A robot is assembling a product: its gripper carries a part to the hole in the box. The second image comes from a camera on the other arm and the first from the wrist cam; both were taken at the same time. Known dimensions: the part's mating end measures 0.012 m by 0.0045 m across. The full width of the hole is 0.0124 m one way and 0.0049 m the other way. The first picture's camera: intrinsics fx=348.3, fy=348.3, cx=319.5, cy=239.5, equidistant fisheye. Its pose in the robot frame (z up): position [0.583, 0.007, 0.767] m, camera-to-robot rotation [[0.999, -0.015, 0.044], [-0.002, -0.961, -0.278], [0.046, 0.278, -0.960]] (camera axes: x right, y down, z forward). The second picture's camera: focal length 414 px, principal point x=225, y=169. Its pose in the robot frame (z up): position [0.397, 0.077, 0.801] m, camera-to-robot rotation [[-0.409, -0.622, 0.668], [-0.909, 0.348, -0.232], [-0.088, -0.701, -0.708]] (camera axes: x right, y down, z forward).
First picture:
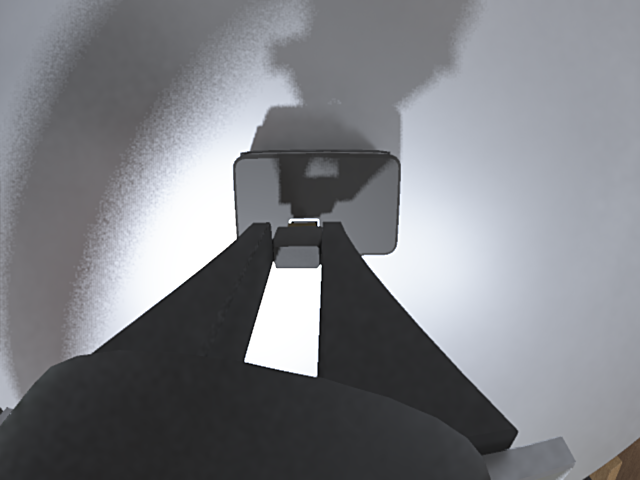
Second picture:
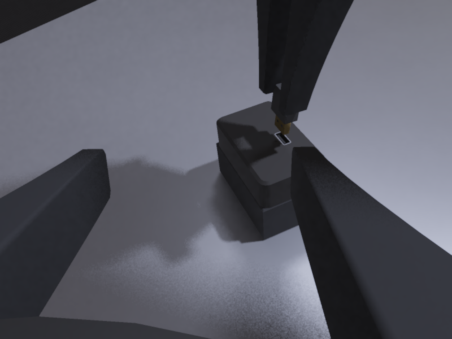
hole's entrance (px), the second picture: x=282, y=138
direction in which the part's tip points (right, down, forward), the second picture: [-0.03, 0.69, 0.72]
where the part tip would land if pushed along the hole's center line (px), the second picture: x=281, y=139
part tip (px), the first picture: x=302, y=227
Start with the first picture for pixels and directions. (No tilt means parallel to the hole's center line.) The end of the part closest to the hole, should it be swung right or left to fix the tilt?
It should be swung left.
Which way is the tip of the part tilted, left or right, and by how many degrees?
Right, 3.6 degrees
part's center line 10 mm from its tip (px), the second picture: x=283, y=117
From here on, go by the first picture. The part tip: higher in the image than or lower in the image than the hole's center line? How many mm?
1 mm higher
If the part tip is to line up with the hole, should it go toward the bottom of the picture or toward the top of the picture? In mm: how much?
1 mm down
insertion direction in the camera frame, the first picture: [-0.05, -0.28, 0.96]
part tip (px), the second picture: x=281, y=129
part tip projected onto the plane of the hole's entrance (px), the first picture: x=302, y=222
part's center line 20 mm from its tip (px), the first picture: x=298, y=245
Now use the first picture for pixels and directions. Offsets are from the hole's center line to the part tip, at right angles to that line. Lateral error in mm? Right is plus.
-1 mm
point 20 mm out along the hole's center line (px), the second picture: x=283, y=114
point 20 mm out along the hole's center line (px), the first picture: x=304, y=237
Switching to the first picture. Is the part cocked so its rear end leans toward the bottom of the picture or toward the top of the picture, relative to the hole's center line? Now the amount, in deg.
5.5° down
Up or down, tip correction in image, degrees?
Down 5.5°
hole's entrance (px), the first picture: x=304, y=225
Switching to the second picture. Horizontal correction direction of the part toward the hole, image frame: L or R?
R
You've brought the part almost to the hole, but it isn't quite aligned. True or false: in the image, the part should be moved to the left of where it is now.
False
